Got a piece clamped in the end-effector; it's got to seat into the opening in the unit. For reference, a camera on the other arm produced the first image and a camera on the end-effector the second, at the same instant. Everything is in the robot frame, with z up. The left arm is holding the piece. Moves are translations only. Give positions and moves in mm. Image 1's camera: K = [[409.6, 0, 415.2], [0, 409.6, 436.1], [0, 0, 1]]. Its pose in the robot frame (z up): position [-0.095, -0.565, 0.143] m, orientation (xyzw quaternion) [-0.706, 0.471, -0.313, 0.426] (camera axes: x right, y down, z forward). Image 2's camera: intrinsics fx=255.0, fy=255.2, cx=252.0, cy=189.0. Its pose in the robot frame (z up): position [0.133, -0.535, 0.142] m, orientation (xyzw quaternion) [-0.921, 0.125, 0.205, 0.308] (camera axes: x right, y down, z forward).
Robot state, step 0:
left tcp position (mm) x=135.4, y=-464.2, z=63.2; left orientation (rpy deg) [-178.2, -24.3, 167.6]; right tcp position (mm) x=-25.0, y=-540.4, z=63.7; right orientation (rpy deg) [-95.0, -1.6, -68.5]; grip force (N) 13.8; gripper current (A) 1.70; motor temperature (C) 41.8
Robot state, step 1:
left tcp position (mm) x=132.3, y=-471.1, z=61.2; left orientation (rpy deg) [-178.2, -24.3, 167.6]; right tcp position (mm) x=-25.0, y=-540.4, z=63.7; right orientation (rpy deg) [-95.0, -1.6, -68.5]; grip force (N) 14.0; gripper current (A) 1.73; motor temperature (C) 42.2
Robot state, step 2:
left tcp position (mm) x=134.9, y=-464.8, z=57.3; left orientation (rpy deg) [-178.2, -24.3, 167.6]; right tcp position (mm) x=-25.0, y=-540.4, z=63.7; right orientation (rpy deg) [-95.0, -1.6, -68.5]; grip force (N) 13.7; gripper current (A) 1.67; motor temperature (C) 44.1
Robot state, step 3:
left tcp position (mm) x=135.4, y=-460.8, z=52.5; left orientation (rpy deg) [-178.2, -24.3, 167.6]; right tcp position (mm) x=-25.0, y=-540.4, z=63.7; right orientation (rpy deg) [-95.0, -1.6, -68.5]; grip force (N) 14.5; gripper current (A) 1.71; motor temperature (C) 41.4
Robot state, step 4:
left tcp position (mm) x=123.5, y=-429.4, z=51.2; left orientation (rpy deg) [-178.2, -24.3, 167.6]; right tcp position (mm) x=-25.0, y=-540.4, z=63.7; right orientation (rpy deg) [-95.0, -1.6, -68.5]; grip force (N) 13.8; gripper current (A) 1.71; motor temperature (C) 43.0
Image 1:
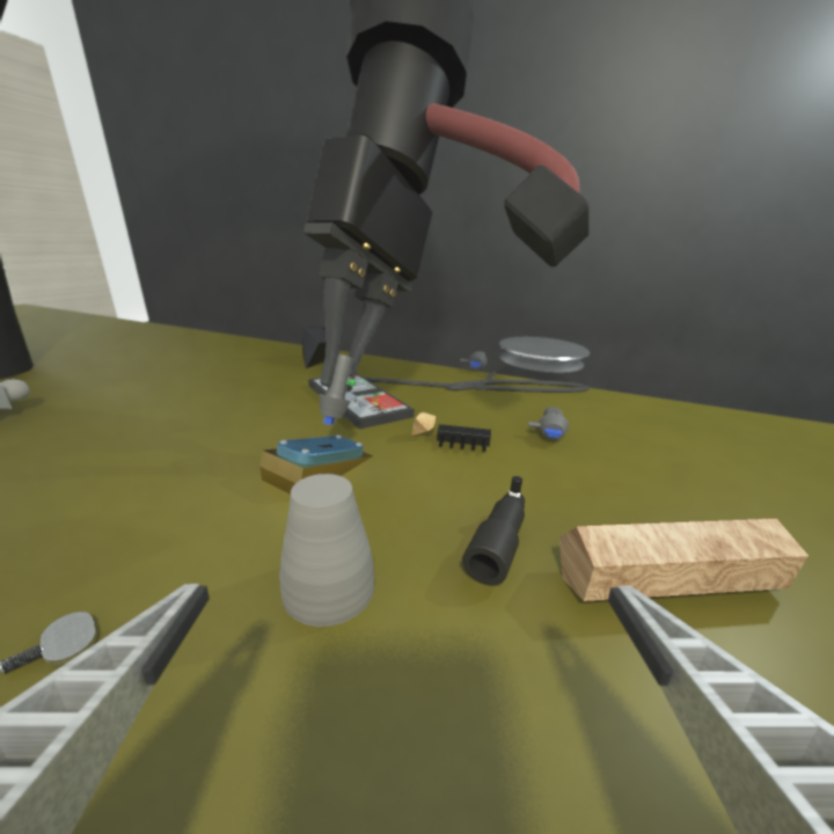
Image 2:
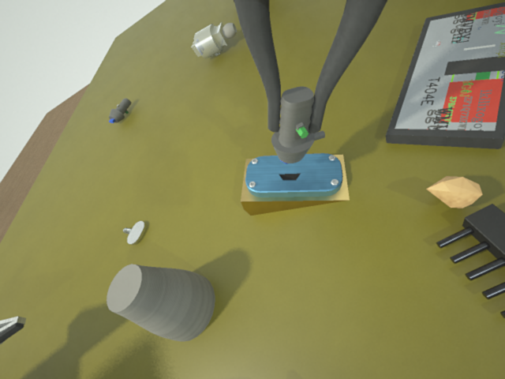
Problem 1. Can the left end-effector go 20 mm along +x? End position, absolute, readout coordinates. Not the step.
x=143.5, y=-429.4, z=51.2
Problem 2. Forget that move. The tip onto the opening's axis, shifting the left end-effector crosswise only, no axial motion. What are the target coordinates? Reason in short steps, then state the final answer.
Now at x=123.5, y=-429.4, z=51.2
Move by x=-1.5, y=-1.4, z=0.4
x: 123.5 - 1.5 = 122.0
y: -429.4 - 1.4 = -430.8
z: 51.2 + 0.4 = 51.6
Final answer: x=122.0, y=-430.8, z=51.6
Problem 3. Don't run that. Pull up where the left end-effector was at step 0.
x=135.4, y=-464.2, z=63.2
